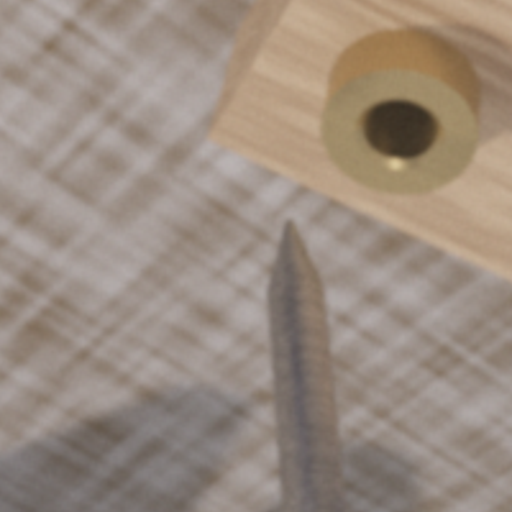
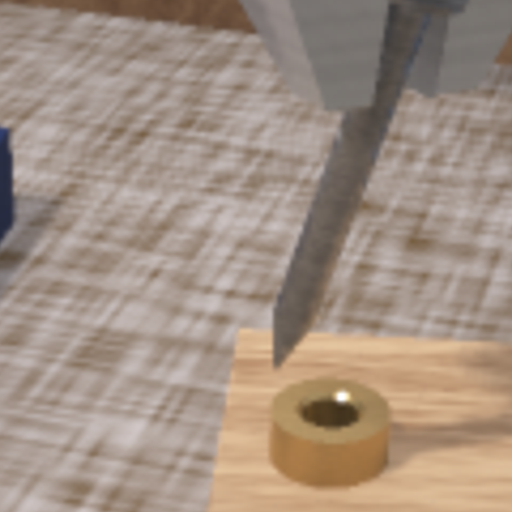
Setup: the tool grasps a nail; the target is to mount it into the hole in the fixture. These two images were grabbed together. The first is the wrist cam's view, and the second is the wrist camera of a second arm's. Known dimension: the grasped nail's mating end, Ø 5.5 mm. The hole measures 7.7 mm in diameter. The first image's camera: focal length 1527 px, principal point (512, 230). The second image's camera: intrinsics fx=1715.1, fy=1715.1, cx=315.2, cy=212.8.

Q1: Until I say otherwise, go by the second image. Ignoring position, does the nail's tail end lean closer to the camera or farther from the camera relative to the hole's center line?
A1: Closer
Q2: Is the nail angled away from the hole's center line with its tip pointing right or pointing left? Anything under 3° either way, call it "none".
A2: Left
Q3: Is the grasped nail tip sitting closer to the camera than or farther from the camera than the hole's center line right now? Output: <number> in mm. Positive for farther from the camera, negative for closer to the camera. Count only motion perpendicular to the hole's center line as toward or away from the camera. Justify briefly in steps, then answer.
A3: The second image: tip at (275, 367), hole at (330, 409)
The first image: tip at (289, 221), hole at (399, 134)
Let g be the gap along the axis, d the offset away from the second image's camera, and s the offset to the right in the second image
s ≈ -7.4 mm
In the second image it looks 5.0 mm out along the axis: 0.85 g + 0.53 d + 0.01 s = 5.0
In the first image it looks 9.9 mm out along the axis: 0.62 g - 0.73 d + 0.28 s = 9.9
Solving: g = 10.6 mm, d = -7.4 mm
=> -7.4
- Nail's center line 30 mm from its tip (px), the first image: (313, 496)
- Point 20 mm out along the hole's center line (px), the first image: (382, 266)
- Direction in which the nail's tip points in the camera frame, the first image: [-0.15, -0.80, 0.58]
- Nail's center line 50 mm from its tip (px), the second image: (400, 28)
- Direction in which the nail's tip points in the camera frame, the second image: [-0.29, 0.81, 0.51]
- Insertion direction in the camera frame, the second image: [-0.03, 0.90, 0.44]
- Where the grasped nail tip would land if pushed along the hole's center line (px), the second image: (273, 437)
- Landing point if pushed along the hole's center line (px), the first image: (303, 153)
